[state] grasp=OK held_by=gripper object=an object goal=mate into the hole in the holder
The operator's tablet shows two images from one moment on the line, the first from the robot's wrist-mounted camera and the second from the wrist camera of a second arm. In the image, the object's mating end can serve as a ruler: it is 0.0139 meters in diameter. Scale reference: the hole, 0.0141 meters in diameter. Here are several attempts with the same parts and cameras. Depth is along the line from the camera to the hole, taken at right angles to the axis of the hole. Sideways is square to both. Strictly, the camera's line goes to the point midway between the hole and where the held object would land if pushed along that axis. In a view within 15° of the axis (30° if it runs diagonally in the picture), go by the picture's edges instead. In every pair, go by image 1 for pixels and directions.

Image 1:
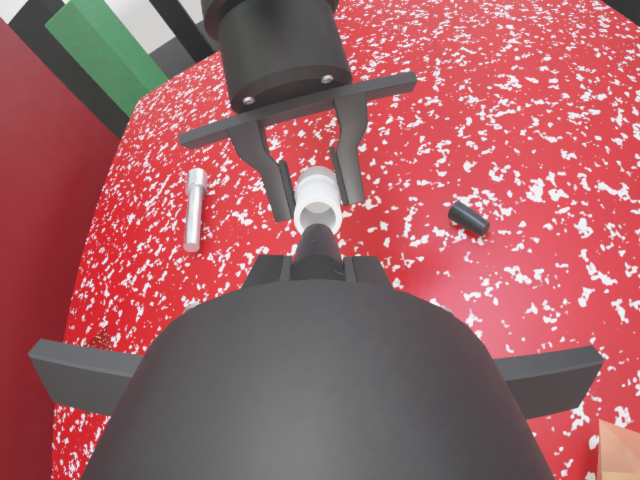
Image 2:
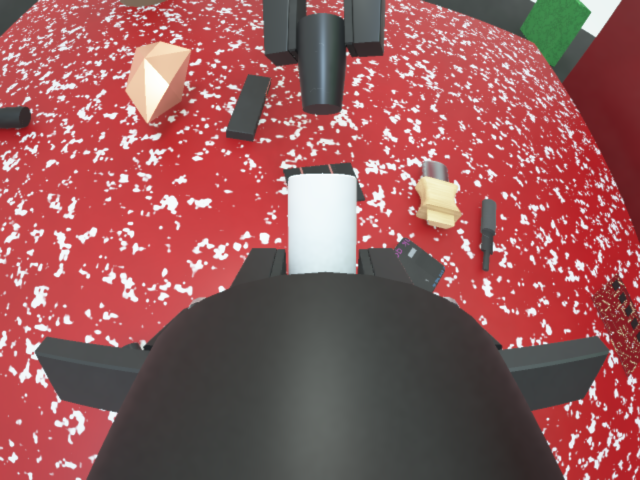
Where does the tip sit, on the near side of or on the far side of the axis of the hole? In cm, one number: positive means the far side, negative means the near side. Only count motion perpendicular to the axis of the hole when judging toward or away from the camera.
0.0

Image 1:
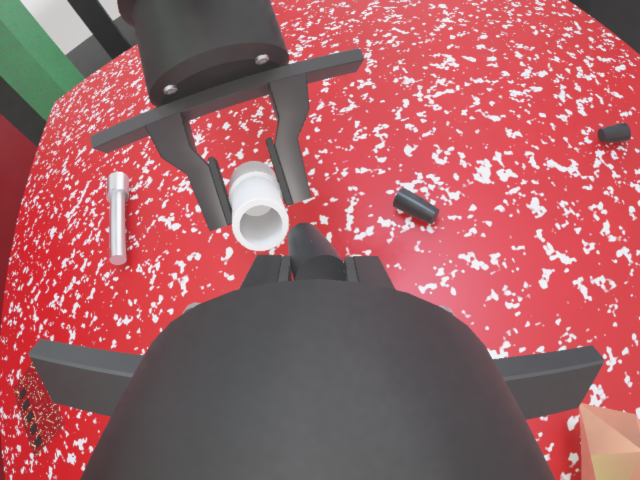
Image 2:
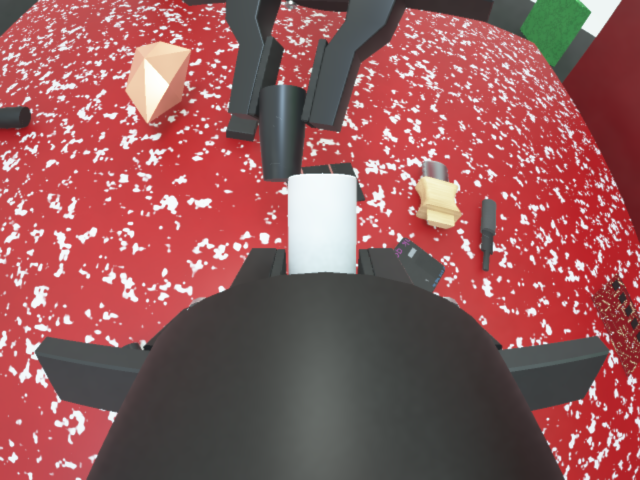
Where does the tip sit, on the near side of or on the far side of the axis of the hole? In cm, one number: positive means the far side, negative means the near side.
0.9

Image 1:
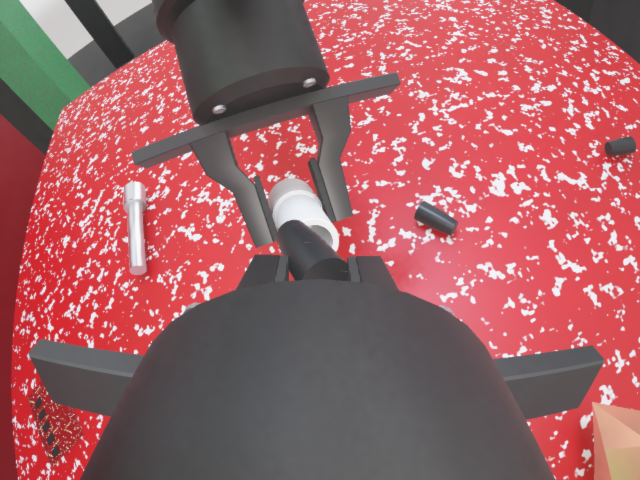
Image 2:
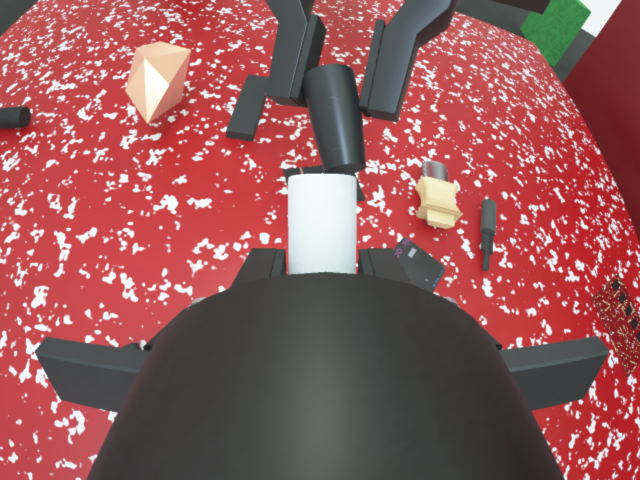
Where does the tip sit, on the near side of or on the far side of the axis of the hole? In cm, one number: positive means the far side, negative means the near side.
-0.7
